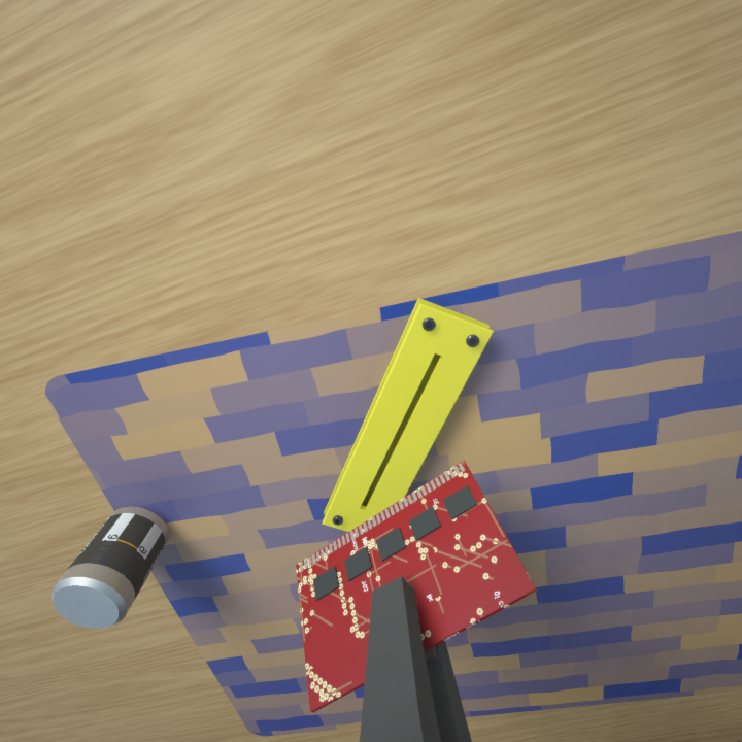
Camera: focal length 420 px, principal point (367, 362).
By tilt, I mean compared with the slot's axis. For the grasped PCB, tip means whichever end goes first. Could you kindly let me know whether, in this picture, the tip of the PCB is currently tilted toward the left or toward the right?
The tip is tilted toward the left.

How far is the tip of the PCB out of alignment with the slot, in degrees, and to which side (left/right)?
14 degrees, left

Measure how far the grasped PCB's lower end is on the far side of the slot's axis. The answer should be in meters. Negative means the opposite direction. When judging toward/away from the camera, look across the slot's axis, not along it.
0.0198

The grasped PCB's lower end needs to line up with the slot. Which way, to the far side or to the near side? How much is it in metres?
Near side, 0.0198 m

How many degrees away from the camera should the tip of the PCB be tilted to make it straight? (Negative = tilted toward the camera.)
11°

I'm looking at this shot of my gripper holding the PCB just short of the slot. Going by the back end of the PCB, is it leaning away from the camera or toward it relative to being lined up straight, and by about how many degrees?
Away from the camera, 11°

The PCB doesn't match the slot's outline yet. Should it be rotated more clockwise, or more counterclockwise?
It should be rotated more counterclockwise.

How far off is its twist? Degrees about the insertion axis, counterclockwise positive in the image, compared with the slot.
-34

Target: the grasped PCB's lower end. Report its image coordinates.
(377, 515)

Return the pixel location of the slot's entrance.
(397, 439)

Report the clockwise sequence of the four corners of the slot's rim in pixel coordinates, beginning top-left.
(434, 354), (442, 356), (366, 509), (359, 507)

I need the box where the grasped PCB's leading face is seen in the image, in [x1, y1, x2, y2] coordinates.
[299, 462, 461, 563]

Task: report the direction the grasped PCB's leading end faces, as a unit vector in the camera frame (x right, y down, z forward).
[-0.23, -0.55, 0.80]

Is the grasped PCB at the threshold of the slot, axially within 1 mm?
No

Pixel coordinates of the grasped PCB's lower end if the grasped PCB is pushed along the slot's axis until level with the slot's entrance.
(377, 479)
